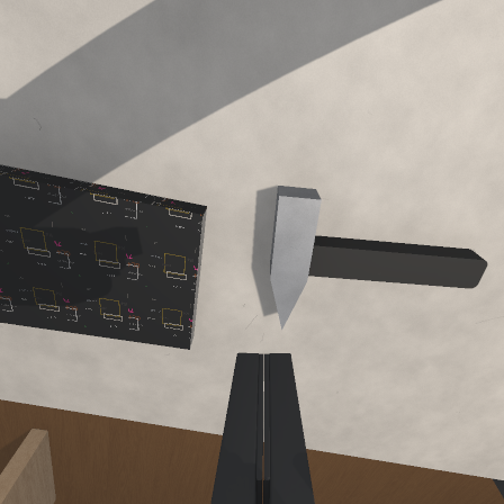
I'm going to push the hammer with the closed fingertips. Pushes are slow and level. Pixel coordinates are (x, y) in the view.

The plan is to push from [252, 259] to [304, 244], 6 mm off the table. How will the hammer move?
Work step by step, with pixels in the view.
In the view, it goes mostly right.
The center of mass is at [298, 251]. Projected to the push's height, it's at [297, 247].
The push's line passes through the center of mass.
Pushing right, through the center of mass, slides it with almost no turn.
Answer: It slides along with almost no turn.
